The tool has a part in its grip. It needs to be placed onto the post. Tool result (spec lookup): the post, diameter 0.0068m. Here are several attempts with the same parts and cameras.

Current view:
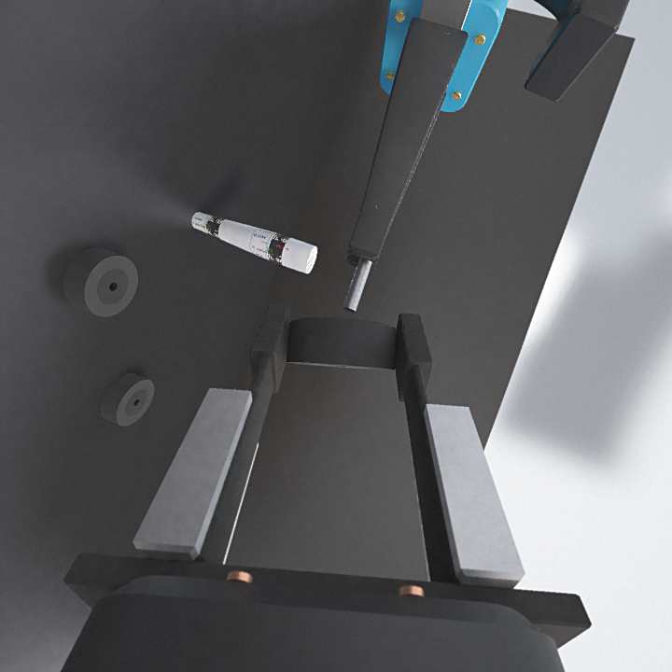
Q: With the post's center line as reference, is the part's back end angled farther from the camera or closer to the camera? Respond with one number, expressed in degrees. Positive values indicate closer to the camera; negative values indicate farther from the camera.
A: 0.0

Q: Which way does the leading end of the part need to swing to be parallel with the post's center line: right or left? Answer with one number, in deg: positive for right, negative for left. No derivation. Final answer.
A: +14.8

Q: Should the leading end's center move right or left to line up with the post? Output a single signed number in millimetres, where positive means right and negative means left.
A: +0.1

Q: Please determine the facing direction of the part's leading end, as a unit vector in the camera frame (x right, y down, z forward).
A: [0.07, -0.99, 0.11]

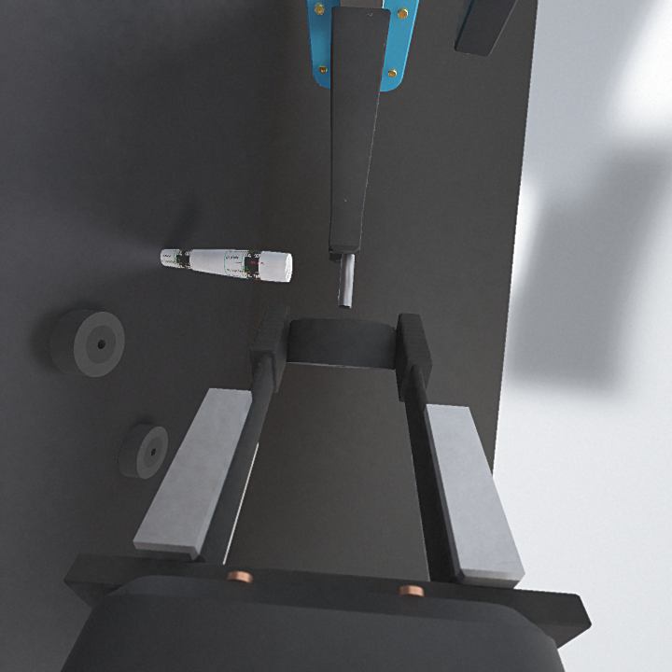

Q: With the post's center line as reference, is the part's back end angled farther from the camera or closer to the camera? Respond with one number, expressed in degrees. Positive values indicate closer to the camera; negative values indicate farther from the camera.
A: 0.0

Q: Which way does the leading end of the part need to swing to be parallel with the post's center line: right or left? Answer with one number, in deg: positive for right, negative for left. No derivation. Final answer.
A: 0.0

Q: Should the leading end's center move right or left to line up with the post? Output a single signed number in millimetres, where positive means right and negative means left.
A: 0.0

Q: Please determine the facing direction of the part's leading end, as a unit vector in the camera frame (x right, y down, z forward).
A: [0.07, -0.99, 0.11]

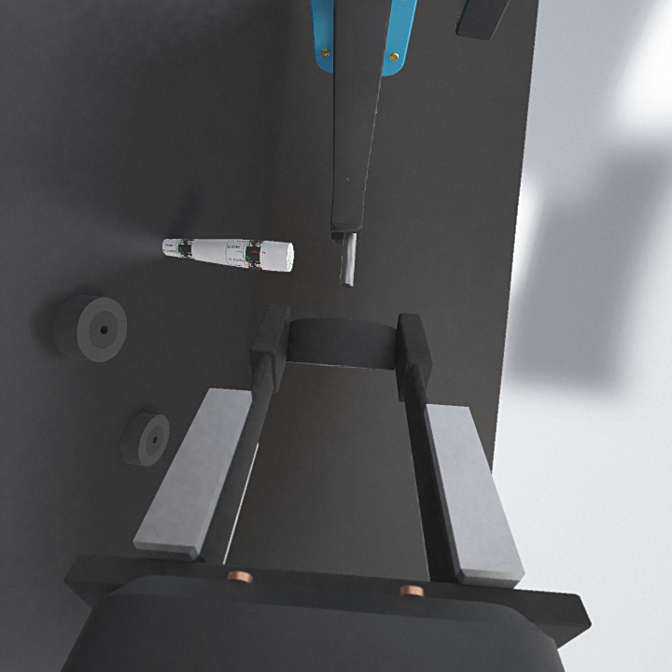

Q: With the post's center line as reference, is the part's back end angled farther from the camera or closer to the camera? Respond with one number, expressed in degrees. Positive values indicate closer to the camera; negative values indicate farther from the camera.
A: -0.2

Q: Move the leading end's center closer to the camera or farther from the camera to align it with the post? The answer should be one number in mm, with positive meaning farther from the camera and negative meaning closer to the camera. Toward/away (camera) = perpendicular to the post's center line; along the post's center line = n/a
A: +0.5

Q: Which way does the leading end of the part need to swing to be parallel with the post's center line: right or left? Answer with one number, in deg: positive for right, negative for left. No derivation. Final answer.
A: -0.3

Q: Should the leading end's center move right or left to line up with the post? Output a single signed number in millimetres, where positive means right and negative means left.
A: 0.0

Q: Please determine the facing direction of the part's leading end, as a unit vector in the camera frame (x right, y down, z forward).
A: [0.08, -0.99, 0.11]

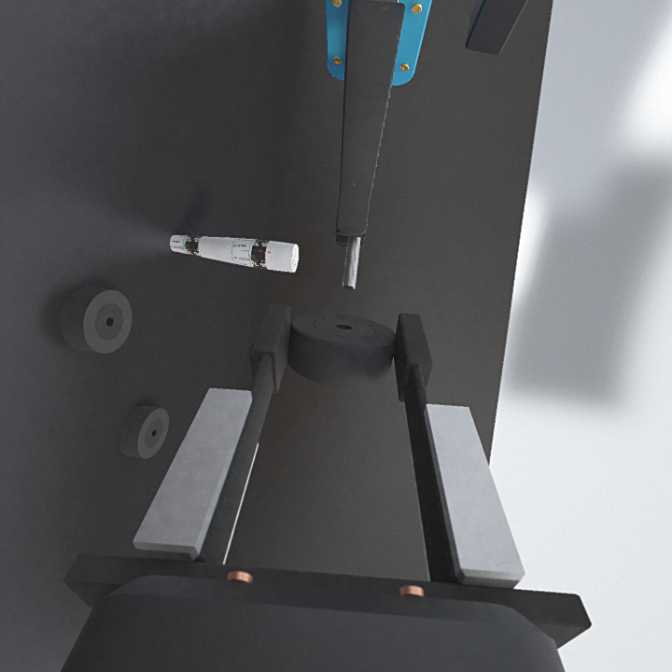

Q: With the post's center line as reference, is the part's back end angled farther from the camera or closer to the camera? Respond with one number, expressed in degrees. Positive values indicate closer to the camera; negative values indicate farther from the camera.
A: -24.5

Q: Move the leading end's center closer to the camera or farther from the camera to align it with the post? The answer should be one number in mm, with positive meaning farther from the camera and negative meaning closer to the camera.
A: +5.4

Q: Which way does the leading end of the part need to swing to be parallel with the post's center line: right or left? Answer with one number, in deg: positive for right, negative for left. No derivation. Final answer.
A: -1.7

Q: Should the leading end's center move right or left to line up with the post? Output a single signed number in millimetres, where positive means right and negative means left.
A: 0.0

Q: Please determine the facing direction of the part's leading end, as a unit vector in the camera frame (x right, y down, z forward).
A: [0.13, -0.94, -0.31]

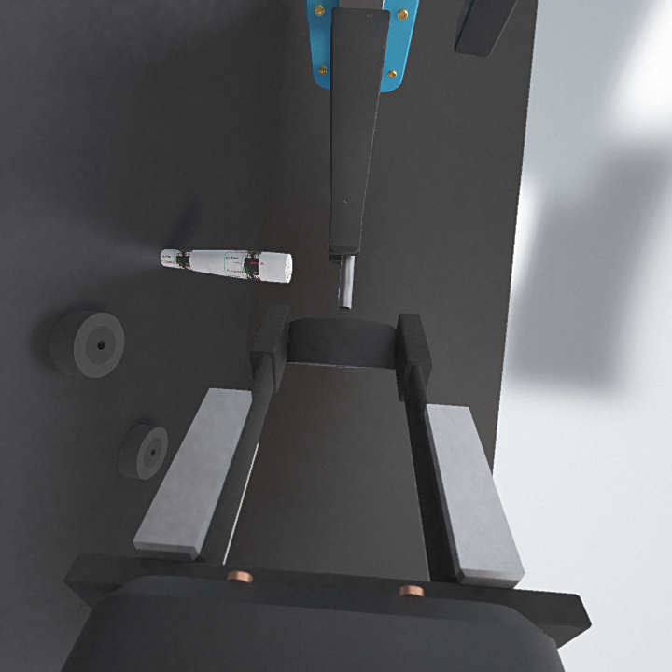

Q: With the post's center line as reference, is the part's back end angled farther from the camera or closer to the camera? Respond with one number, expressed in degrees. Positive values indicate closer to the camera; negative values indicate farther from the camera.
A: 0.0

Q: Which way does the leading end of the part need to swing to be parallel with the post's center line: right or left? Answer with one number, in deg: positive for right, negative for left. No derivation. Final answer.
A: +0.2

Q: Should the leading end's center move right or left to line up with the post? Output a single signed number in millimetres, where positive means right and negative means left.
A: 0.0

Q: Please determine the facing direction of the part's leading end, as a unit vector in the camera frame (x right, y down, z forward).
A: [0.07, -0.99, 0.11]

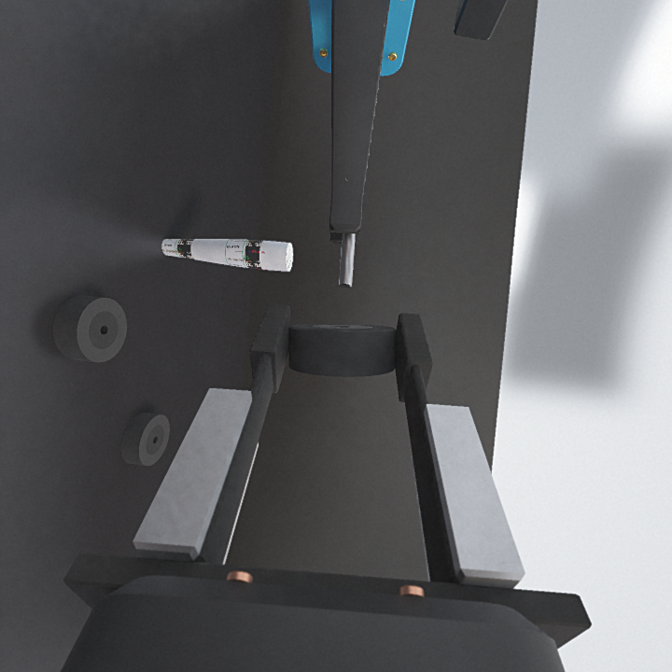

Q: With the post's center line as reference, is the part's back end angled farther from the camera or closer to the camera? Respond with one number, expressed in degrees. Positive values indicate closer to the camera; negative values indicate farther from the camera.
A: -11.2

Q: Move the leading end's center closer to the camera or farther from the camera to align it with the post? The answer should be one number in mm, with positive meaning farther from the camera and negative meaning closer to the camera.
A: +1.4

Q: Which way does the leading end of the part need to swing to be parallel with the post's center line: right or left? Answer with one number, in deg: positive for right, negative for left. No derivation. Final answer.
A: +2.8

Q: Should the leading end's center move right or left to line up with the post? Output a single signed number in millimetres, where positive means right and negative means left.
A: 0.0

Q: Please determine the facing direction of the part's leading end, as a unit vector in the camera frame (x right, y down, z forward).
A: [0.02, -1.00, -0.09]

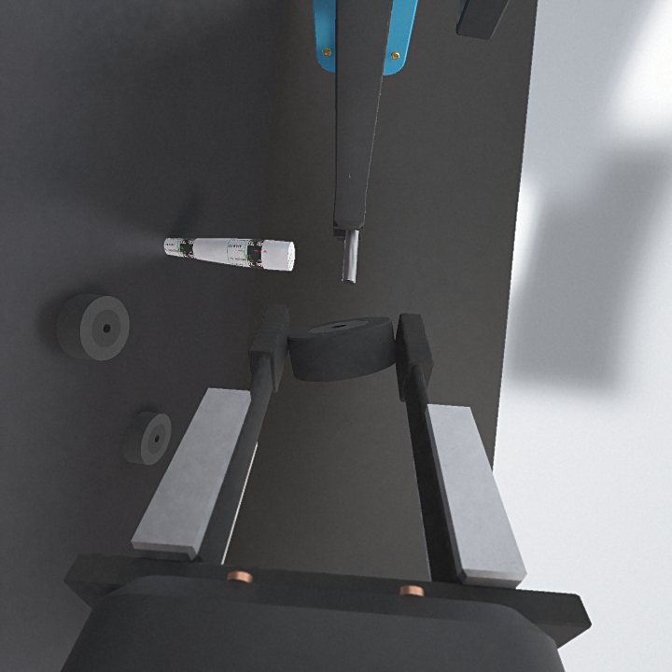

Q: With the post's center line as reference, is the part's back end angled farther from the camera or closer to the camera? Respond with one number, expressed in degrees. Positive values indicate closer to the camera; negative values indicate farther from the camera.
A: -15.6

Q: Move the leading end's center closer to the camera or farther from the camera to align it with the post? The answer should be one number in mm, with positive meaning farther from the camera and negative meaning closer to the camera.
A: +2.0

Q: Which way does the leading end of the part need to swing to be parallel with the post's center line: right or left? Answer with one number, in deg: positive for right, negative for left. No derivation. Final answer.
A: +13.2

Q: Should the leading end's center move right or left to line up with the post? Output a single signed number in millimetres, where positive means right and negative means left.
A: +3.5

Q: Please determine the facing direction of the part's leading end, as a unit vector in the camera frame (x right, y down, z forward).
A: [-0.16, -0.97, -0.15]

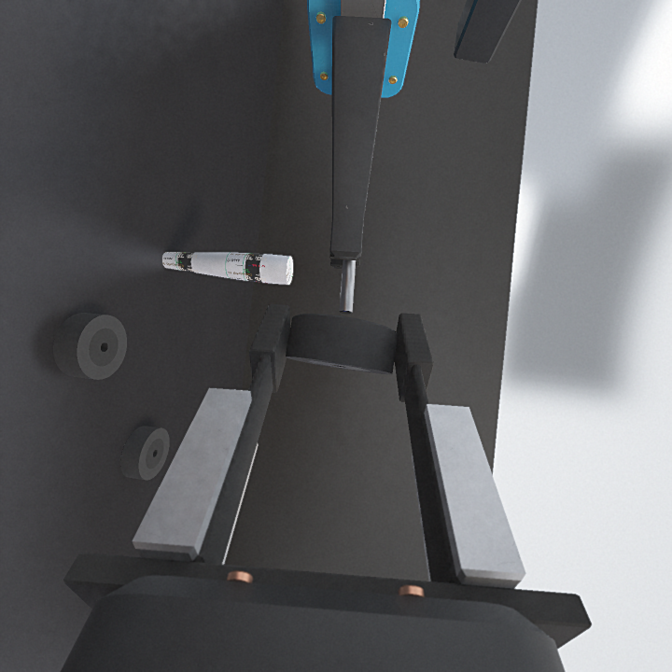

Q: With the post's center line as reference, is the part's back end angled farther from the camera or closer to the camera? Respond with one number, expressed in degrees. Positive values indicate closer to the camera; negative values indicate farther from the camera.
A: +1.3

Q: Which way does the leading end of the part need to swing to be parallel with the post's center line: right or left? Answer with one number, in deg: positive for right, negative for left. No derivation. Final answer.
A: -5.0

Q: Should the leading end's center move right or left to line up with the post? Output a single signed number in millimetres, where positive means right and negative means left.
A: -0.1

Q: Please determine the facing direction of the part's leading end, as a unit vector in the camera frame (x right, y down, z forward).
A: [0.16, -0.98, 0.13]
